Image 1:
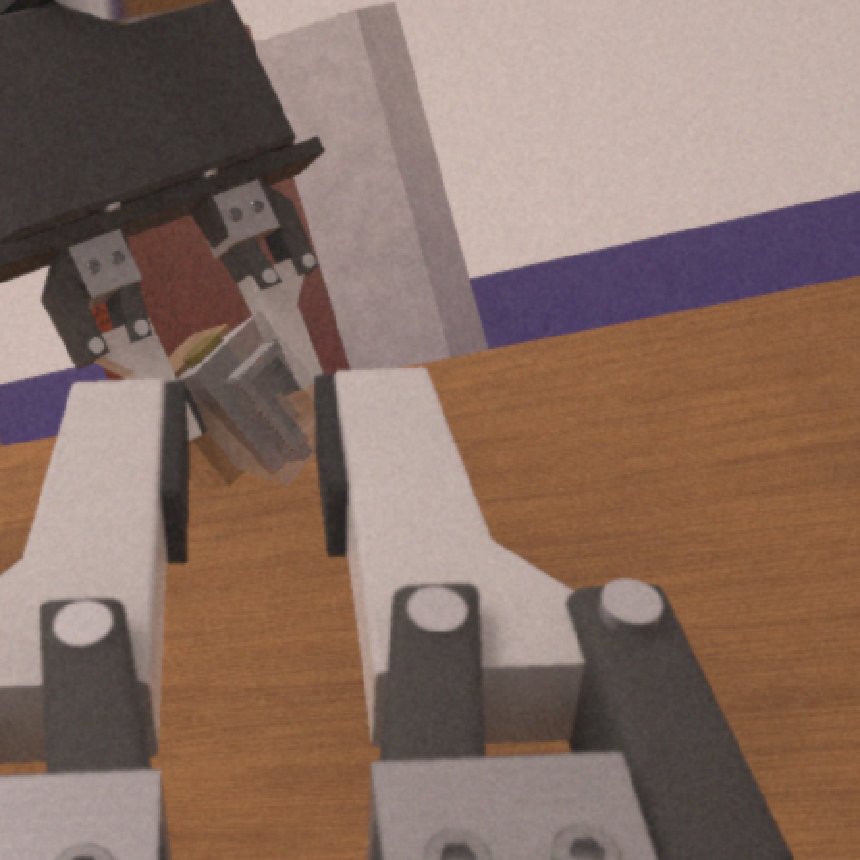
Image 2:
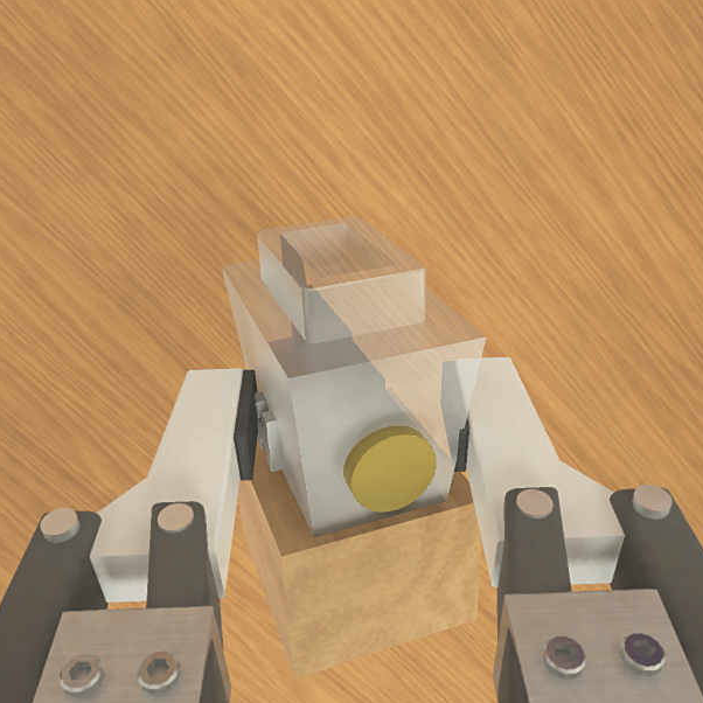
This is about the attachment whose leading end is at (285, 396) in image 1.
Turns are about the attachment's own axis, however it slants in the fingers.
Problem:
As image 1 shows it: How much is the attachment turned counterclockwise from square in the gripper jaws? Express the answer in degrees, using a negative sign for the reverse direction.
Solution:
+19
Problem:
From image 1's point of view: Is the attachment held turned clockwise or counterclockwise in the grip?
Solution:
counterclockwise
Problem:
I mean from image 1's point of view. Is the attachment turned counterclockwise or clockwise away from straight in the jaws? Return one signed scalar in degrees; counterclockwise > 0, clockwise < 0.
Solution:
+19
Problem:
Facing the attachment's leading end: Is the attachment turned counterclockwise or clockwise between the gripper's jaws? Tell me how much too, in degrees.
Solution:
counterclockwise, 19°
